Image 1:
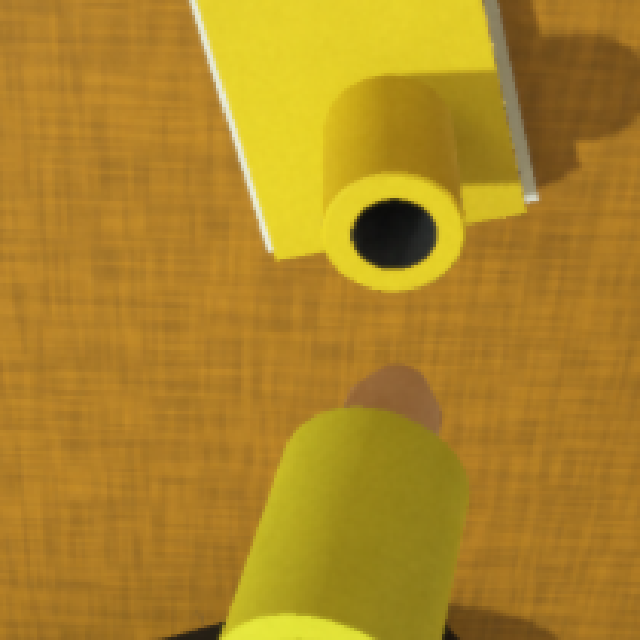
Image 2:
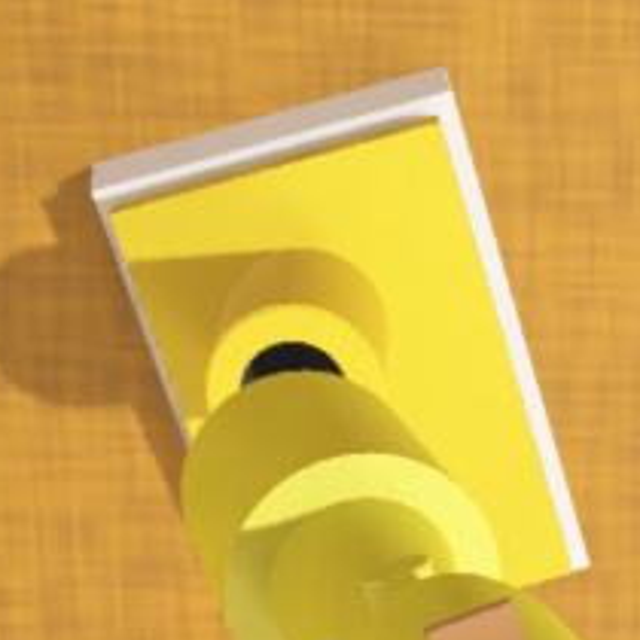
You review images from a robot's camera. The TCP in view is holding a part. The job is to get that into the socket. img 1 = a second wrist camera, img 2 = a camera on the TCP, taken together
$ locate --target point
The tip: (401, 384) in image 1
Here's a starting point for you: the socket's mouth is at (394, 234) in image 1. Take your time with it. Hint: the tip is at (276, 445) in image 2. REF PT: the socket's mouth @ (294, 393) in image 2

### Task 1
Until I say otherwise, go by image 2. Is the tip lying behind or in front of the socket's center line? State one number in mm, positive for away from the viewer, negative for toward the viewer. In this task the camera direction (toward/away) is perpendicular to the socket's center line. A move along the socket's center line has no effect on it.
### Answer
-2.4

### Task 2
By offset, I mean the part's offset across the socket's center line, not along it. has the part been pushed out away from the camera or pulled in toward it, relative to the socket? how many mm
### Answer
pulled in toward the camera, 2.4 mm

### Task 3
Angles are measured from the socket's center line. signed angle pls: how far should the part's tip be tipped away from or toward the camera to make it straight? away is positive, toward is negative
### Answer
-6°

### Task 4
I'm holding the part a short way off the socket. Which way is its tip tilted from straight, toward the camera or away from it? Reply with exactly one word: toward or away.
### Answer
away

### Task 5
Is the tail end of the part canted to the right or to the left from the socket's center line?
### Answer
Right

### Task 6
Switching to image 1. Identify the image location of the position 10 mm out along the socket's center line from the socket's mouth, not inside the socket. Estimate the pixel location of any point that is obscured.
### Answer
(396, 287)

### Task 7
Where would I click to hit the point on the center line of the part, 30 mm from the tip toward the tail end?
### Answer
(338, 615)

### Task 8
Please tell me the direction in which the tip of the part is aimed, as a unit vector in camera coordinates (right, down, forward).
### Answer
[0.27, -0.53, 0.81]

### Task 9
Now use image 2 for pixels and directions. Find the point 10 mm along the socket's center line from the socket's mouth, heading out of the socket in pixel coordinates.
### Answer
(288, 426)

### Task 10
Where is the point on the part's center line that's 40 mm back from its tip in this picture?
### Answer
(371, 599)

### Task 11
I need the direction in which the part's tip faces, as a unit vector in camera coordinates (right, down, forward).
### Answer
[-0.32, -0.35, 0.88]

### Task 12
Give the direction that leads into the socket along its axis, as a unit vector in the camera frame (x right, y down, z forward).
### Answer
[-0.12, -0.41, 0.90]

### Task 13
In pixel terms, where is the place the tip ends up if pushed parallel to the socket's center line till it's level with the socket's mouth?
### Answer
(291, 366)

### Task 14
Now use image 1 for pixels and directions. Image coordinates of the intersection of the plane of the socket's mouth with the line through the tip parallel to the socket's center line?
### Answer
(393, 253)

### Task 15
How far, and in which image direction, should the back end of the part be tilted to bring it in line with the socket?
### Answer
12° to the right

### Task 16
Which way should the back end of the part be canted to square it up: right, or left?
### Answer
It should be canted right.
